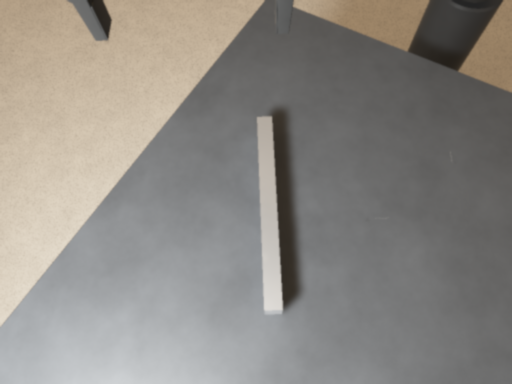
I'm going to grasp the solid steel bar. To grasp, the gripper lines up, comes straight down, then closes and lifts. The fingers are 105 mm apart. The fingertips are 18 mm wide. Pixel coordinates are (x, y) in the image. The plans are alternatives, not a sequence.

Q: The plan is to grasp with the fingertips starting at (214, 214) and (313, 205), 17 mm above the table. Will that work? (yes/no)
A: yes

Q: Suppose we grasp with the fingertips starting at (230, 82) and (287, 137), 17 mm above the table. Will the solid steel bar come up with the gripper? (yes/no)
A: no

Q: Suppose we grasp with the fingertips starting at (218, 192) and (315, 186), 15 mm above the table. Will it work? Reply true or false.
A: true

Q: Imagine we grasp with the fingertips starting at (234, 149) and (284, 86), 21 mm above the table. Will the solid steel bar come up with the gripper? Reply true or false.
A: false

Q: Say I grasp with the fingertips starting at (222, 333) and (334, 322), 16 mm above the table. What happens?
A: The fingers miss it, and close on air.

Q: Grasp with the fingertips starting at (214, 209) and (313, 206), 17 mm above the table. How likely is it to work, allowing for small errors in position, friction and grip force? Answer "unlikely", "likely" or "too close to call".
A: likely

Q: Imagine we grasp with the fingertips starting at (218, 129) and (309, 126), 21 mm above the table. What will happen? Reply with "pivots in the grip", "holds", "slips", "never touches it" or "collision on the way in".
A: pivots in the grip

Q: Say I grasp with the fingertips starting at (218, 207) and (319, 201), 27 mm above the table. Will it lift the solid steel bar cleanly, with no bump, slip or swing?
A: Yes

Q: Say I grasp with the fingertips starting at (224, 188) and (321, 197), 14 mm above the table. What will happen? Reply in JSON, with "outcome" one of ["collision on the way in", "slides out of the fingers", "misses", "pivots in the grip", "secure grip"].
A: {"outcome": "secure grip"}

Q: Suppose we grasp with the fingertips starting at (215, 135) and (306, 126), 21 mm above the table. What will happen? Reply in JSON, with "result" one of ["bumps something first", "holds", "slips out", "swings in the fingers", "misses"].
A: {"result": "swings in the fingers"}

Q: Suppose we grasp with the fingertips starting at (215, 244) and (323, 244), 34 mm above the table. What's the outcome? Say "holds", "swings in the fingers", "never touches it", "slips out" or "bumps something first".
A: never touches it

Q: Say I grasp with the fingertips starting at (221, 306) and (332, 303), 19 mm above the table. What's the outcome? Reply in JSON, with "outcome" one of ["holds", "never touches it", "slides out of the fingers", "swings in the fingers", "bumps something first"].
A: {"outcome": "swings in the fingers"}

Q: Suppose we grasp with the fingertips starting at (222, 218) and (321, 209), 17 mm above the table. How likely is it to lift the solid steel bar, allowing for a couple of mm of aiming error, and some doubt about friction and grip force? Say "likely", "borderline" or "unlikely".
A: likely
